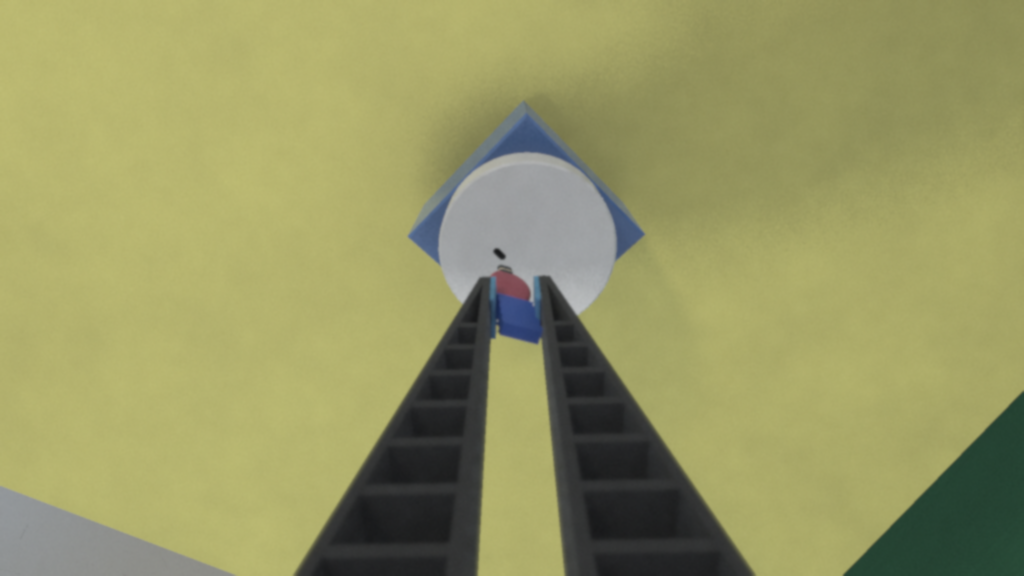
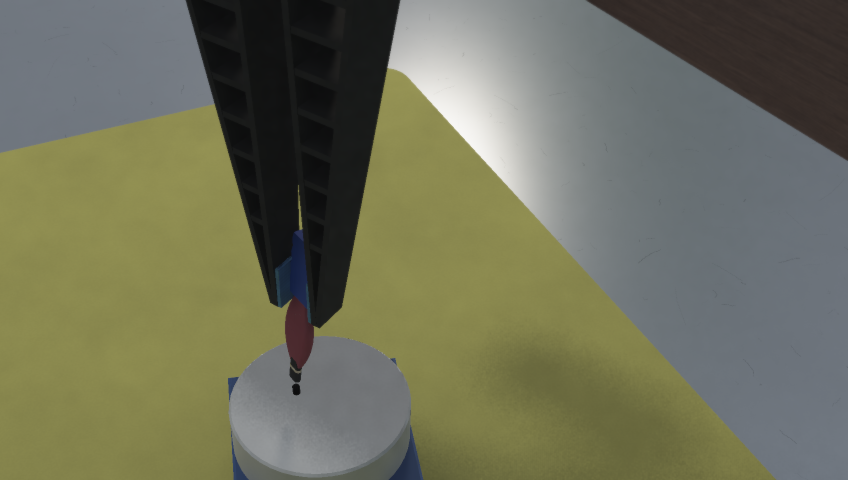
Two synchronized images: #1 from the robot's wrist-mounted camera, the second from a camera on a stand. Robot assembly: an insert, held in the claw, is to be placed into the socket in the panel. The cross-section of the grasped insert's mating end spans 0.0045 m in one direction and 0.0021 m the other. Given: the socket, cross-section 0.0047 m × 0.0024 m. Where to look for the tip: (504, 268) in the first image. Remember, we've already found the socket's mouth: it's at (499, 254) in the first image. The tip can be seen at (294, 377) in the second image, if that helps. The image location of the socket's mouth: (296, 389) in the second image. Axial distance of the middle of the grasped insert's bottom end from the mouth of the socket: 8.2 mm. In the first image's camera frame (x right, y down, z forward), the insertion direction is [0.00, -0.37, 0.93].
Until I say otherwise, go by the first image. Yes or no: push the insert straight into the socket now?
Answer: No. Swing the insert's tail end 4 degrees to the left and 5 degrees away from the viewer, pivoting on its tip. Twist it 28 degrees clockwise, as seen from its tail end. Move the insert 1.6 mm to the left and 1.8 mm toward the viewer. Then push it straight in.
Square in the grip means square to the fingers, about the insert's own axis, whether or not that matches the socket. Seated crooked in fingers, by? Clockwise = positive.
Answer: +18°
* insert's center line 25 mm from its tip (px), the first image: (510, 293)
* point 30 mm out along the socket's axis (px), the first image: (497, 290)
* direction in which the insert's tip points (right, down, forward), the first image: [-0.08, -0.29, 0.96]
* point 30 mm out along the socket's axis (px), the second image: (291, 320)
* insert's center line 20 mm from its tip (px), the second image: (299, 330)
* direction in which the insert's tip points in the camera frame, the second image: [-0.14, 0.77, 0.62]
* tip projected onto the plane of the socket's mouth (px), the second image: (296, 395)
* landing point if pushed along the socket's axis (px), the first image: (504, 259)
